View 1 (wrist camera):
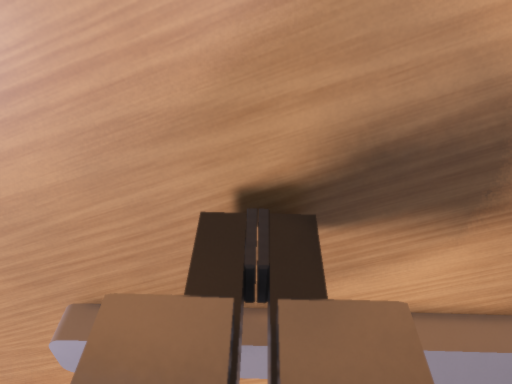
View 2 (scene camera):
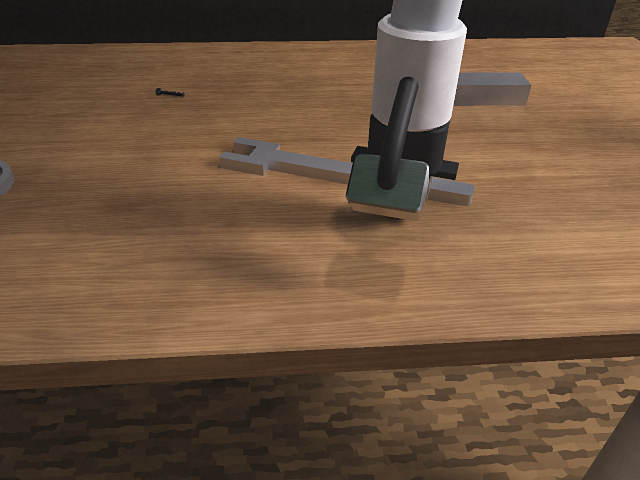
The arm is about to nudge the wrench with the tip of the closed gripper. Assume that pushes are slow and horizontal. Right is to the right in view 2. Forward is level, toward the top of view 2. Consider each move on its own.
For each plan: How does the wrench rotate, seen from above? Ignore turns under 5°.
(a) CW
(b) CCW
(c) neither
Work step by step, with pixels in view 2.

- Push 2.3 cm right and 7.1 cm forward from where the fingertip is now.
Center of mass: [333, 170]
Path: [397, 214] to [412, 173]
Looking along the push, its line passes 7.5 cm right of the center of mass.
Pushing on the right turns it counterclockwise.
Answer: b

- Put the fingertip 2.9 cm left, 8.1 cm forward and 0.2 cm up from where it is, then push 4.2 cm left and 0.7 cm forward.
Center of mass: [333, 170]
Path: [359, 165] to [318, 162]
Looking along the push, its line passes 1.4 cm right of the center of mass.
The fingertip meets that side 81° from head-on, so it slides along it, and the force ends up near the center of mass.
Answer: c

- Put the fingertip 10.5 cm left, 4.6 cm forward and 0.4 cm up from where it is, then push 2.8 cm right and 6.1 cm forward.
Center of mass: [333, 170]
Path: [281, 182] to [311, 150]
Looking along the push, its line passes 3.4 cm left of the center of mass.
Pushing on the left turns it clockwise.
Answer: a

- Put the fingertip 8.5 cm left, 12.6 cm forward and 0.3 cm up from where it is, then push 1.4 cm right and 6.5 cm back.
Center of mass: [333, 170]
Path: [304, 142] to [317, 174]
Looking along the push, its line passes 1.7 cm right of the center of mass.
Pushing on the right turns it counterclockwise.
Answer: b

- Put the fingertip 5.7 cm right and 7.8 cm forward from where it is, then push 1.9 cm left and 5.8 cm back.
Center of mass: [333, 170]
Path: [445, 169] to [436, 202]
Looking along the push, its line passes 10.5 cm left of the center of mass.
Pushing on the left turns it clockwise.
Answer: a
